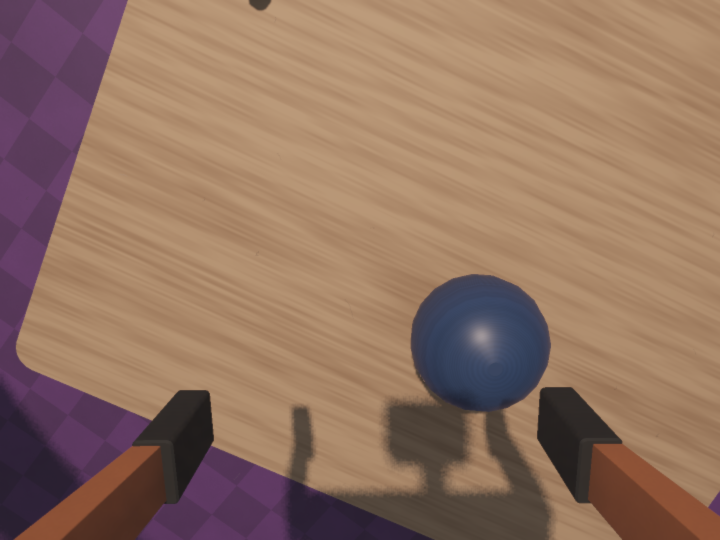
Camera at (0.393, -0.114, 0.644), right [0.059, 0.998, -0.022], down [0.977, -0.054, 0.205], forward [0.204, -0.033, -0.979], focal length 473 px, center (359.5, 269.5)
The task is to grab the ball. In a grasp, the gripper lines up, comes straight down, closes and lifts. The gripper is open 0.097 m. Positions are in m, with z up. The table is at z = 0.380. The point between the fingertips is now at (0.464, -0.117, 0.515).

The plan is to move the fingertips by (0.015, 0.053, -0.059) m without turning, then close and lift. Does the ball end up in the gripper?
No.

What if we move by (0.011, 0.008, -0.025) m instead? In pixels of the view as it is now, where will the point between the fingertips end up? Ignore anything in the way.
(397, 408)

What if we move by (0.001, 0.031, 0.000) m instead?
(477, 414)

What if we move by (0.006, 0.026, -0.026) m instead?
(448, 390)

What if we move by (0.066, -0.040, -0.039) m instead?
(284, 517)
